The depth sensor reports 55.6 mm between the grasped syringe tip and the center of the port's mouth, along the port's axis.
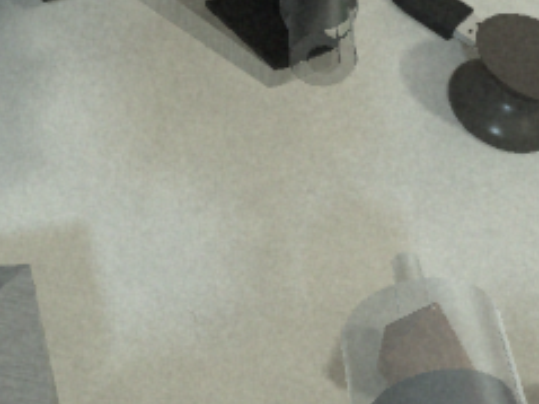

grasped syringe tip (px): (405, 261)
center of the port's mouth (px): (323, 59)
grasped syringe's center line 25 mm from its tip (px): (432, 387)
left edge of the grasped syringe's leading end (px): (391, 263)
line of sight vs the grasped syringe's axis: 46°
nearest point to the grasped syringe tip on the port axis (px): (339, 269)
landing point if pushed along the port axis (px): (376, 52)

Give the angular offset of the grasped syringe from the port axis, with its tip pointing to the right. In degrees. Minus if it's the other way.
-3

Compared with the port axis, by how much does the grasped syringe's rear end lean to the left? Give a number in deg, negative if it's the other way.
-3

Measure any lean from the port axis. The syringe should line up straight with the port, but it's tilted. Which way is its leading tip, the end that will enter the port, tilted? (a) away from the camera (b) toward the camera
a

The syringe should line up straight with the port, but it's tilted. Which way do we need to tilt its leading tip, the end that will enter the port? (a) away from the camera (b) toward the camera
b
